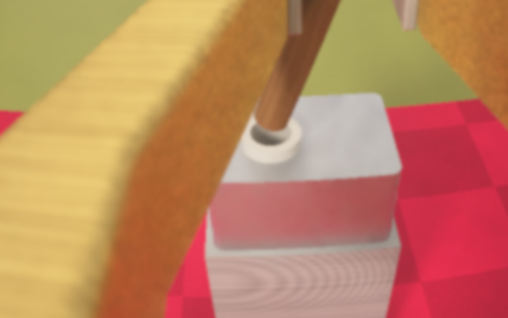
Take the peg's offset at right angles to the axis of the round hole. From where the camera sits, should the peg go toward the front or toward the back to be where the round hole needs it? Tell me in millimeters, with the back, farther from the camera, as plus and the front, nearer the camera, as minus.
+6.5 mm

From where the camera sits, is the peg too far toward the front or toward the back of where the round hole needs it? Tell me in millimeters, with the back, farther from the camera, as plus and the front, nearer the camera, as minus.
-6.5 mm

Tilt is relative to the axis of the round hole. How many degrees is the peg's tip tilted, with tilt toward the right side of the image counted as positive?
-18°

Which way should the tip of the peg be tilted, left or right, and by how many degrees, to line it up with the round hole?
Right, 18 degrees

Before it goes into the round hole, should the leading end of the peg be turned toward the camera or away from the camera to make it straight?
toward

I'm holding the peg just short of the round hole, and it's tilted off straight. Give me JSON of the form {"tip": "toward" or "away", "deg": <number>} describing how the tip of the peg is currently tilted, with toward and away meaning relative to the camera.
{"tip": "away", "deg": 2}

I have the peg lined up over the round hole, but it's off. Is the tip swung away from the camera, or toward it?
Away from the camera.
